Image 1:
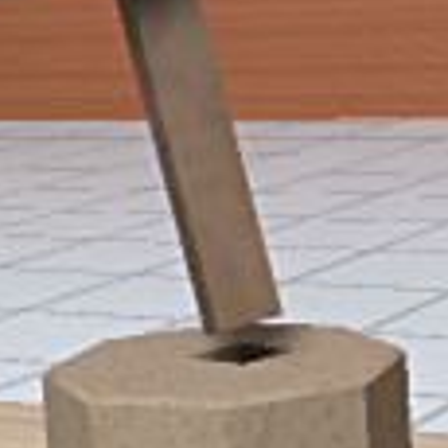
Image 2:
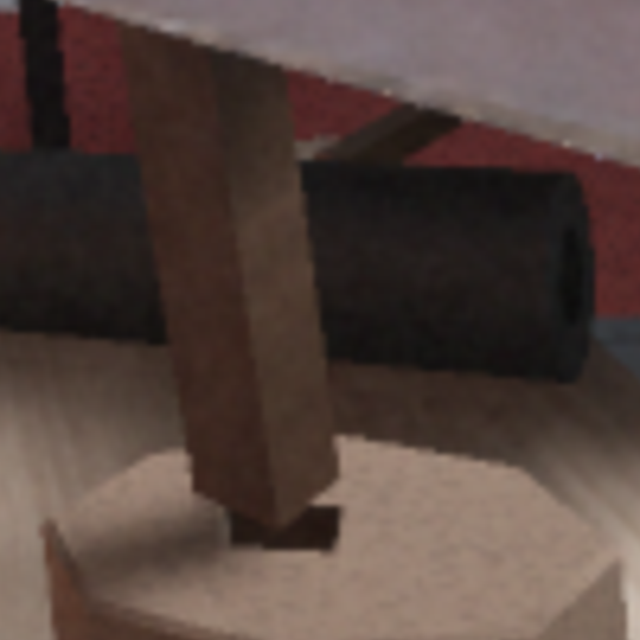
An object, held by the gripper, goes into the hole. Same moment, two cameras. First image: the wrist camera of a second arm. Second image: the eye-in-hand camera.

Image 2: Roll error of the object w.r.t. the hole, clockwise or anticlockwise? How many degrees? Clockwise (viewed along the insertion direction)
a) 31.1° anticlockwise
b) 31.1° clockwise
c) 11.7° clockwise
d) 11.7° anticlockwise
b

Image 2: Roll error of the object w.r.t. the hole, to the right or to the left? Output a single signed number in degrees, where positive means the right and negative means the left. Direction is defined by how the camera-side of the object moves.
-31.1

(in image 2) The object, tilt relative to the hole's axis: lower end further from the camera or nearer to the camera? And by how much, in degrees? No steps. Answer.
Further, 15.9°

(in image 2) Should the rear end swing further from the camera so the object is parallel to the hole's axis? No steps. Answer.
Yes

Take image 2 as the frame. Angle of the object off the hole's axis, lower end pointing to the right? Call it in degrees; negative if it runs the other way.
+2.5

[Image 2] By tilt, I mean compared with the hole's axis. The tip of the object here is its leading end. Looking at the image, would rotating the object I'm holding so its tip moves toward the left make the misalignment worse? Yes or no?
No

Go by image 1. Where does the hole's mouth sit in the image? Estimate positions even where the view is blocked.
(242, 353)

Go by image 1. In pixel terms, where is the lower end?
(244, 326)

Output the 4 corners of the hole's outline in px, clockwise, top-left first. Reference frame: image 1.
(188, 357), (240, 342), (296, 350), (243, 365)

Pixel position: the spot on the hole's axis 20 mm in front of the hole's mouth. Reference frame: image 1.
(229, 166)

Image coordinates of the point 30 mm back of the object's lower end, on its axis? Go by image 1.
(171, 53)

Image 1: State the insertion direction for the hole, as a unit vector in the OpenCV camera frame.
[0.07, 0.99, 0.14]

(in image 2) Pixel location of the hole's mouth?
(279, 525)

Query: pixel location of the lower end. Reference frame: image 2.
(267, 486)

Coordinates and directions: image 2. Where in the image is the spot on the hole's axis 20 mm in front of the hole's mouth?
(253, 250)

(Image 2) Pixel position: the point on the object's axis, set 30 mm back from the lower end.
(211, 114)

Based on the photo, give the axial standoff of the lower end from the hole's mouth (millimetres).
2.8 mm

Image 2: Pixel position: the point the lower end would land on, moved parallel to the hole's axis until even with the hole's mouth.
(270, 525)

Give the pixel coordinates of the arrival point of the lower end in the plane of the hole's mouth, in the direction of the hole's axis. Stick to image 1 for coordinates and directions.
(245, 352)
